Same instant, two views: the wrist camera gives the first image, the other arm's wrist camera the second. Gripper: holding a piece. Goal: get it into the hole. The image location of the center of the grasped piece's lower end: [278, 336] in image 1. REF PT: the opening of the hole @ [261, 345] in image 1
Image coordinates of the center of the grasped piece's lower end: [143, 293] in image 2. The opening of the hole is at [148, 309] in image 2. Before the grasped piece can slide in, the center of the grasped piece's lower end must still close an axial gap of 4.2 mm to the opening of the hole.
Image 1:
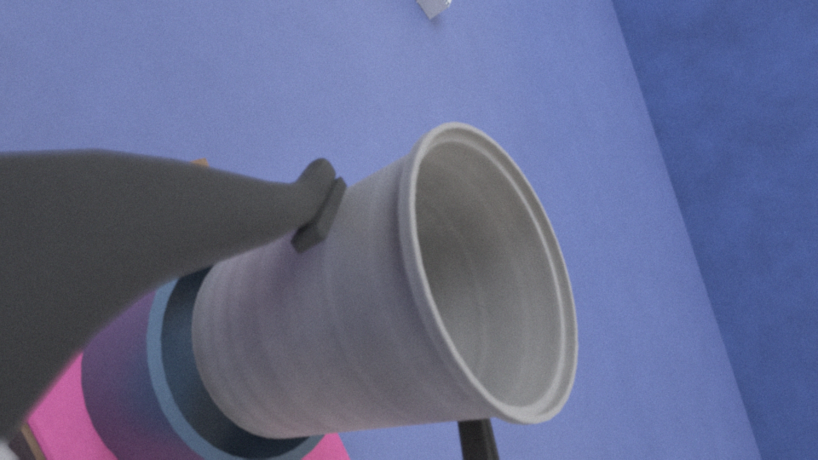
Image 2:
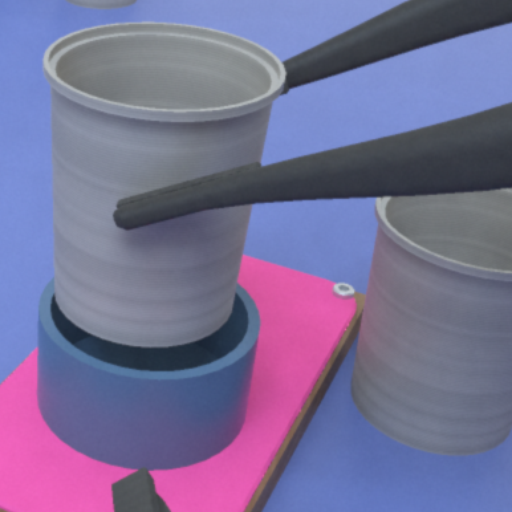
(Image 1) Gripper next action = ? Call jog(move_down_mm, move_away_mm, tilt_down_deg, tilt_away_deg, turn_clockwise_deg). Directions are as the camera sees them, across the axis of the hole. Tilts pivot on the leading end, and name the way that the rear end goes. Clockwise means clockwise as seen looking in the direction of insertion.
jog(0.6, -1.5, 0, 0, 0)
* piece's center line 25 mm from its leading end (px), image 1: [363, 309]
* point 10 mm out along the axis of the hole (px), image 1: [291, 335]
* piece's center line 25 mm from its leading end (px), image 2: [151, 198]
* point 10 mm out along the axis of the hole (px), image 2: [152, 273]
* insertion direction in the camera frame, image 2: [-0.02, 0.85, 0.52]
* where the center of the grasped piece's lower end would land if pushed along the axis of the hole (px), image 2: [142, 308]
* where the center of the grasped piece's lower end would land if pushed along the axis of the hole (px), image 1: [265, 340]
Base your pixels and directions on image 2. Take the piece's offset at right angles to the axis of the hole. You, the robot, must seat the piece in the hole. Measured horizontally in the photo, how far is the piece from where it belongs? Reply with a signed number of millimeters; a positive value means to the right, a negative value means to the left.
-1.6 mm
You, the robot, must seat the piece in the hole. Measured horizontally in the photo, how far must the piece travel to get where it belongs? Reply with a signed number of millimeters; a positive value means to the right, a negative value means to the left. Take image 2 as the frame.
+1.6 mm
